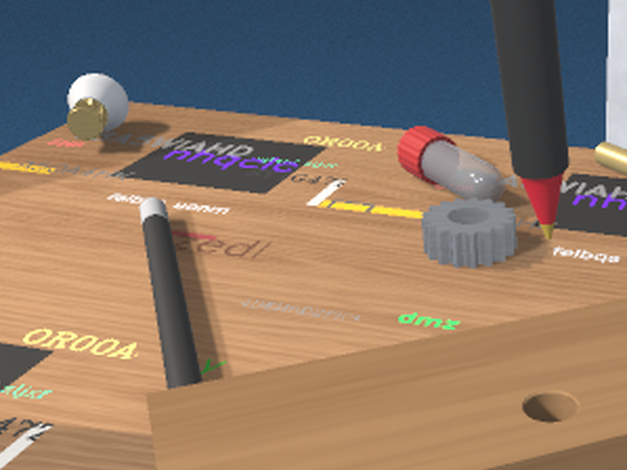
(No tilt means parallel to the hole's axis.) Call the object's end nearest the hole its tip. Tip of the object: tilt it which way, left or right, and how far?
5° to the left
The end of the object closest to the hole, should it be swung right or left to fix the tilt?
It should be swung left.
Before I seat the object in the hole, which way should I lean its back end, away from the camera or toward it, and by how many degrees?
Away from the camera, by 8 degrees.
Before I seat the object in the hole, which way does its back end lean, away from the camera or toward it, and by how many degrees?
Toward the camera, by 8 degrees.
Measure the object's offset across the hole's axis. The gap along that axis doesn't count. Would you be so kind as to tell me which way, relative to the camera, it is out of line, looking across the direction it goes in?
Away from the camera
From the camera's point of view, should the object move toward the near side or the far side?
Toward the near side.
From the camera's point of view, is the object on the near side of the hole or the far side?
The far side.
